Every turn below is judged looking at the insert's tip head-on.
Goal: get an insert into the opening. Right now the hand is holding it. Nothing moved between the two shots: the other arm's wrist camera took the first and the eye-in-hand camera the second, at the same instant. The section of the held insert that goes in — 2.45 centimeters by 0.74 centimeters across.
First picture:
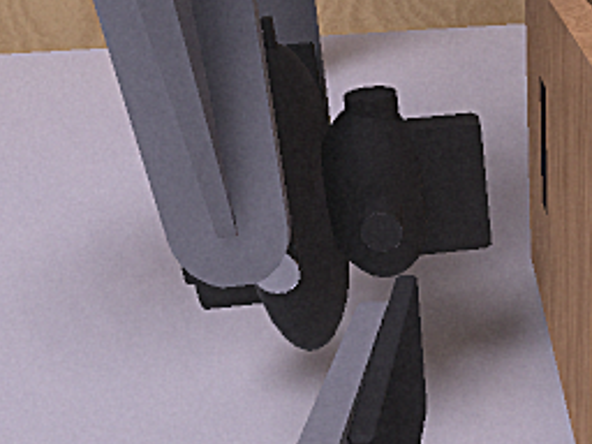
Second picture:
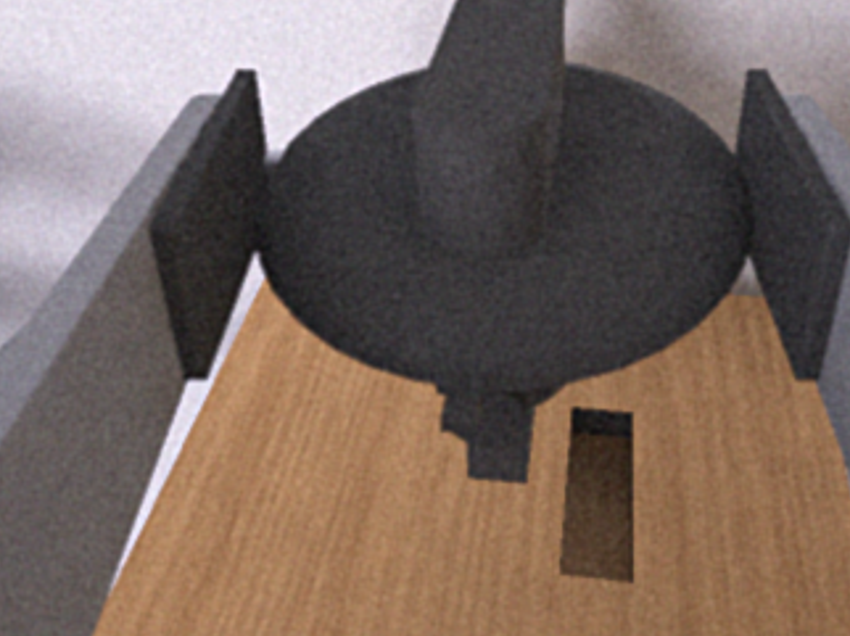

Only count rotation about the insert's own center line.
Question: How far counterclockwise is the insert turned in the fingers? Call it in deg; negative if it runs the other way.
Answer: +7
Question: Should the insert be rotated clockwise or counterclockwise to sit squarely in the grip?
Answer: Clockwise
